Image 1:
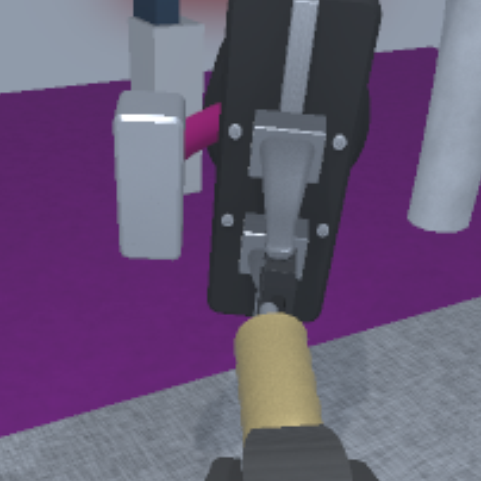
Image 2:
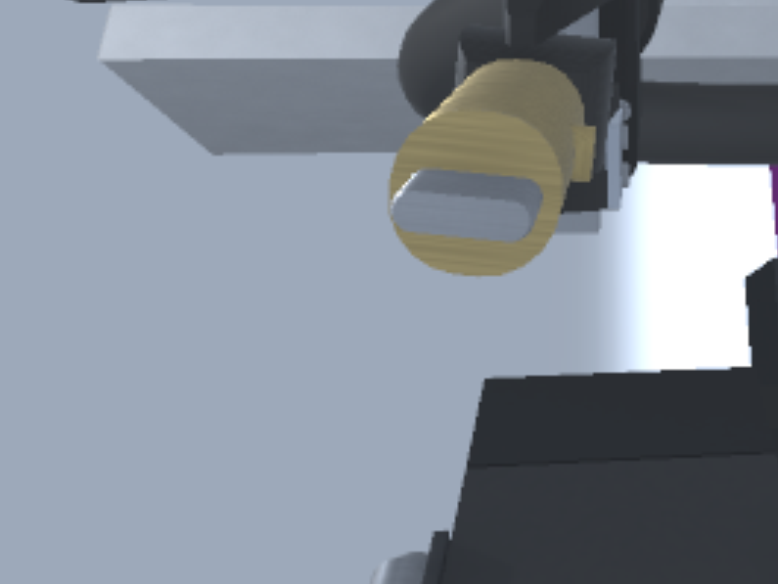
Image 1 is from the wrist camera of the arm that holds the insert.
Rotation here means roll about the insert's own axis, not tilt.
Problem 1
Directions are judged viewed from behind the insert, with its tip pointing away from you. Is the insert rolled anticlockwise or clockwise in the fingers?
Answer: Anticlockwise
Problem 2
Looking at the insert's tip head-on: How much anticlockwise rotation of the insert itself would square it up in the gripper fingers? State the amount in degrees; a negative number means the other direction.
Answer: 6.6
